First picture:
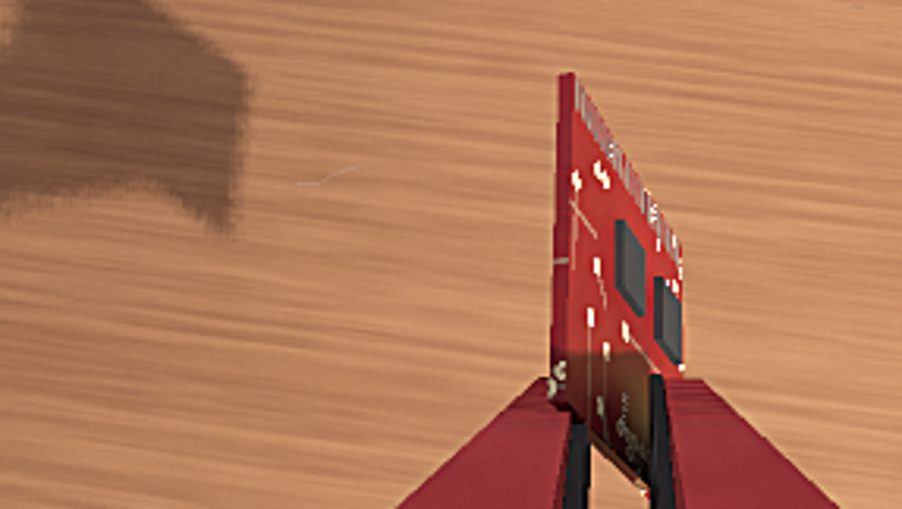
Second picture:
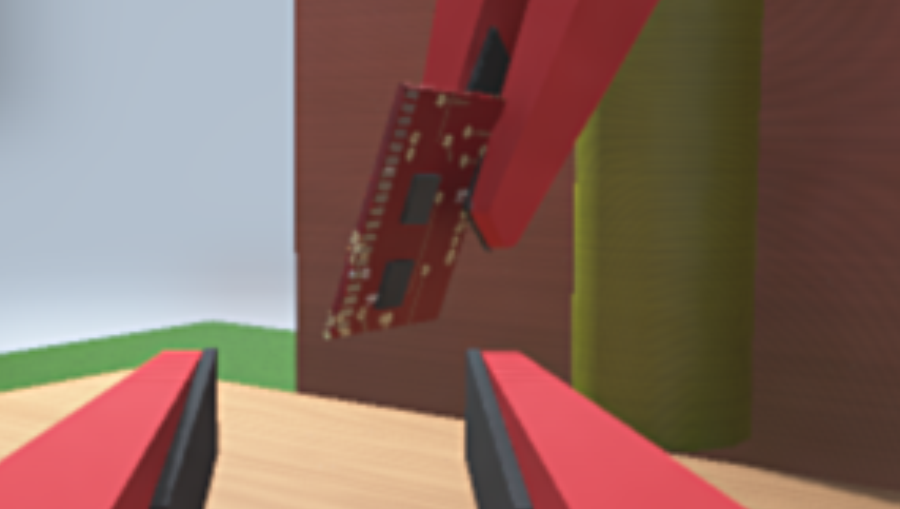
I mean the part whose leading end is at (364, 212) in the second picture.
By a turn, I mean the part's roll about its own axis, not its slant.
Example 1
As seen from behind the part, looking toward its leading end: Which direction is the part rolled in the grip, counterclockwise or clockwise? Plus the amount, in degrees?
18° counterclockwise
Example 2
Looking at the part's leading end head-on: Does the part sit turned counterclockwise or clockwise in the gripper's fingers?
clockwise
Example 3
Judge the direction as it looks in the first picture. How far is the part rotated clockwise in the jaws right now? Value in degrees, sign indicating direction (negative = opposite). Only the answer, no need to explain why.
-18
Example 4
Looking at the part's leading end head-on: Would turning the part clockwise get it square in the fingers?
no
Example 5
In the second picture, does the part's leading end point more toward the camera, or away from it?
toward
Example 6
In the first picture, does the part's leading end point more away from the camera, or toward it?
away
